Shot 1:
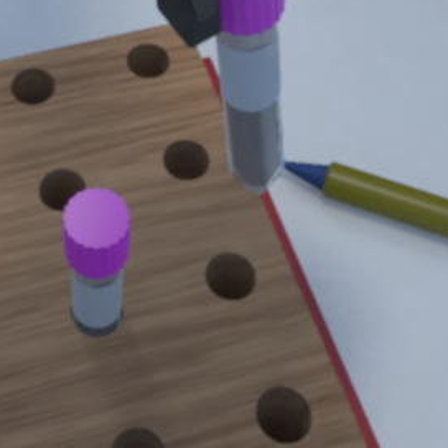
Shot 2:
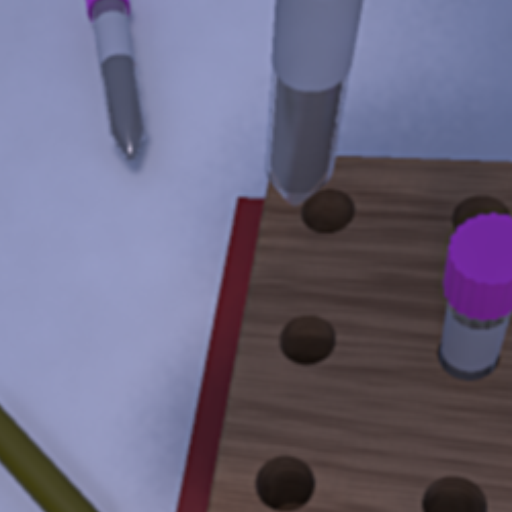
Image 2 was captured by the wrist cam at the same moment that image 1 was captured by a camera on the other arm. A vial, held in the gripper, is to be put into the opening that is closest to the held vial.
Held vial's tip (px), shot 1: (258, 188)
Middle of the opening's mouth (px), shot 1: (230, 276)
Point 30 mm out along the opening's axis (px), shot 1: (239, 216)
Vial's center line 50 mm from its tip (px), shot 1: (248, 60)
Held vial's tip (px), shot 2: (295, 198)
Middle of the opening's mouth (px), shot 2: (307, 339)
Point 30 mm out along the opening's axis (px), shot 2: (301, 277)
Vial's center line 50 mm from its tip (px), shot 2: (316, 17)
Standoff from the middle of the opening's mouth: 51 mm
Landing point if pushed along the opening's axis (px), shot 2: (307, 318)
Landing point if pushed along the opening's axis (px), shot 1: (241, 295)

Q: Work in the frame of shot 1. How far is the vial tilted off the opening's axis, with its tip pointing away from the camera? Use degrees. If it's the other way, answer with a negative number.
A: 2

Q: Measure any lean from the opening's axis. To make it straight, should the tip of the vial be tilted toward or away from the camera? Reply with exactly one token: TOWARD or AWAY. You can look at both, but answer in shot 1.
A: TOWARD

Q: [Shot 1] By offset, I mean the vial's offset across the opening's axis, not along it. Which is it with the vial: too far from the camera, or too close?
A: Too close to the camera, 5 mm.

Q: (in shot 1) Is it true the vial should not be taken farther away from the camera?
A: No

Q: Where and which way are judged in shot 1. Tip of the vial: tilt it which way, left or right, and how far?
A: 7° to the left
